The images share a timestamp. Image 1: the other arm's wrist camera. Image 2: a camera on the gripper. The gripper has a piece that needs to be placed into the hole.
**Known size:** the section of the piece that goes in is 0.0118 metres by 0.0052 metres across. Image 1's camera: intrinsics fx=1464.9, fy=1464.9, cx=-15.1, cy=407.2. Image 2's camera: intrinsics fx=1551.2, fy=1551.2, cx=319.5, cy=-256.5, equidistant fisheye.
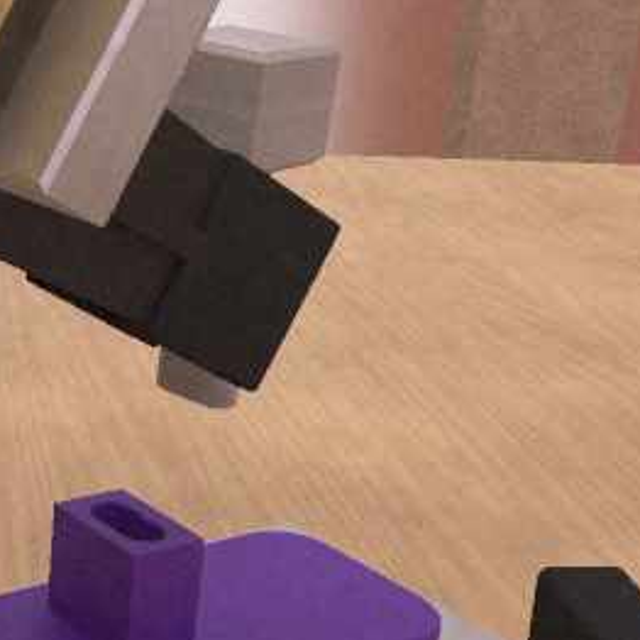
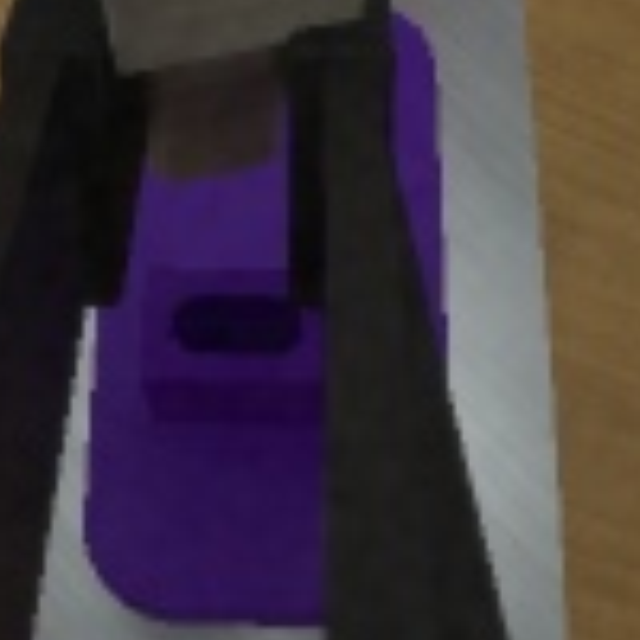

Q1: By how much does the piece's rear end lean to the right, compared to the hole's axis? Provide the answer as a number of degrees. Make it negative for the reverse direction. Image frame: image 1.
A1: 2
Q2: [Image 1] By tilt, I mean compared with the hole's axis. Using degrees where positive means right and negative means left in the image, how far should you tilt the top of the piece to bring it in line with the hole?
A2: -2°
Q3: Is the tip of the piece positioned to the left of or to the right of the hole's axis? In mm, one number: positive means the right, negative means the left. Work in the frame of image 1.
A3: 7.2
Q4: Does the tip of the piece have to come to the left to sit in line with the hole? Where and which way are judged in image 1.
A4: Yes
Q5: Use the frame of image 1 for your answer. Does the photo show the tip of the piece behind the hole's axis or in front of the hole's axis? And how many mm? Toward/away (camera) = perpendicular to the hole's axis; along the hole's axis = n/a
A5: Behind, 8.1 mm
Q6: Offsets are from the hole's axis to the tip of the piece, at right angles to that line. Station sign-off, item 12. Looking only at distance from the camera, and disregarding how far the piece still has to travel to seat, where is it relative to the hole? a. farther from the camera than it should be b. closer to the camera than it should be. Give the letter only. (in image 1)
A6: a
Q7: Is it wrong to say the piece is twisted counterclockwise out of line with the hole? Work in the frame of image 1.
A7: No
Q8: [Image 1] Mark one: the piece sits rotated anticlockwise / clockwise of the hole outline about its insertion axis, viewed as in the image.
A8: anticlockwise
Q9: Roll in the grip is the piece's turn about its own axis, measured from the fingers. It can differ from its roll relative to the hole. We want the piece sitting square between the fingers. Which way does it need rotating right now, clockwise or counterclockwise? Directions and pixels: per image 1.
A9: It needs rotating clockwise, by 15°.
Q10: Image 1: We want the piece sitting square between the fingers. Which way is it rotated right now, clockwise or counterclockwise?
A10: Right now it's rotated counterclockwise, by 15°.
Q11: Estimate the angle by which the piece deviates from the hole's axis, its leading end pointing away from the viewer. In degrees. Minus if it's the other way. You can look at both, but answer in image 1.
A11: 2
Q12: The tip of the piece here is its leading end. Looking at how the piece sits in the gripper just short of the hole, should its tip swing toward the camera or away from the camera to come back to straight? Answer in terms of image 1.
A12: Its tip should swing 2° toward the camera.
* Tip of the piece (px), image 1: [195, 394]
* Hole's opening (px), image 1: [127, 520]
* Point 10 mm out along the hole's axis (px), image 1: [133, 449]
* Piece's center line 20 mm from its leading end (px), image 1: [216, 248]
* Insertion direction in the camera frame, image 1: [-0.05, 0.94, 0.35]
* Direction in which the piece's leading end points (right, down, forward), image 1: [-0.07, 0.92, 0.39]
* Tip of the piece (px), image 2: [213, 150]
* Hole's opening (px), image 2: [237, 323]
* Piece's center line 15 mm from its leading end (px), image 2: [212, 69]
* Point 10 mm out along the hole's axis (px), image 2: [231, 286]
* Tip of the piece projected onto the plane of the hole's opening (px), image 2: [223, 218]
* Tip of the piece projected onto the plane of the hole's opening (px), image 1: [184, 501]
